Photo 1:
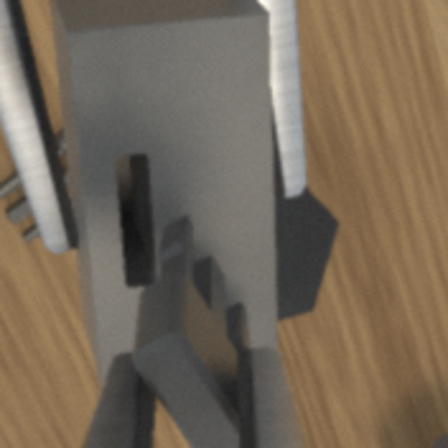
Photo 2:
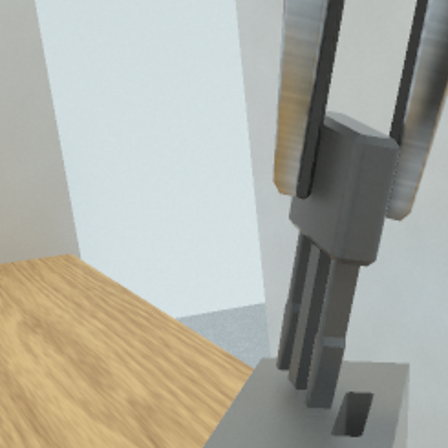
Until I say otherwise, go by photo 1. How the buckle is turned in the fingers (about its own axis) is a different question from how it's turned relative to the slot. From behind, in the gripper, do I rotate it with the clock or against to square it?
with
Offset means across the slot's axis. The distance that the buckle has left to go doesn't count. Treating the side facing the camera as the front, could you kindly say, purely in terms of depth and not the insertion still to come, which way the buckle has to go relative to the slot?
Toward the front
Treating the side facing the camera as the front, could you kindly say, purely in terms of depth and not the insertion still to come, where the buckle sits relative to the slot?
Behind it
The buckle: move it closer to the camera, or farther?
Closer
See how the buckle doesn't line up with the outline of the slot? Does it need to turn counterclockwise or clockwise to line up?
clockwise
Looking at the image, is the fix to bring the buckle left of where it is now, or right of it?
The fix is to bring it left.
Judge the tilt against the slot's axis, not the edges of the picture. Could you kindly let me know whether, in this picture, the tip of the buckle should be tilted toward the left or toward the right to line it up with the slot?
The tip should be tilted toward the left.
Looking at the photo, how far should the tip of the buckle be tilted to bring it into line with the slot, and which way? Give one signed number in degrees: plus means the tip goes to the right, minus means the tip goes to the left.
-11°
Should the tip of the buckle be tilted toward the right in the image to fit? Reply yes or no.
no
